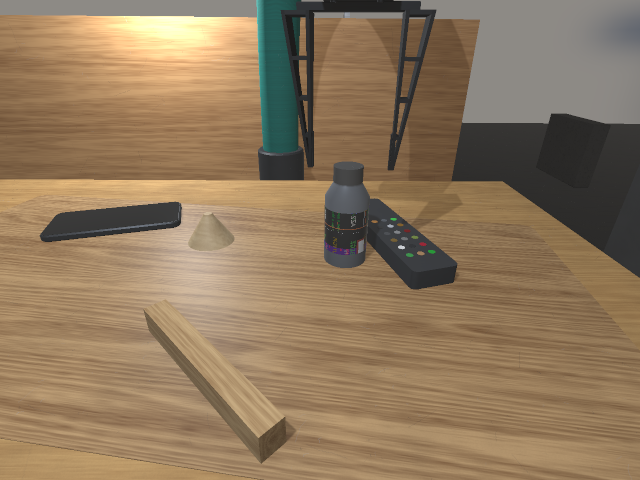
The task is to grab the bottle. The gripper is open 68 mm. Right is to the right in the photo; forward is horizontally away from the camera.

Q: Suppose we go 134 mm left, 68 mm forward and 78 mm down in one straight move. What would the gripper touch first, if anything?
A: The bottle
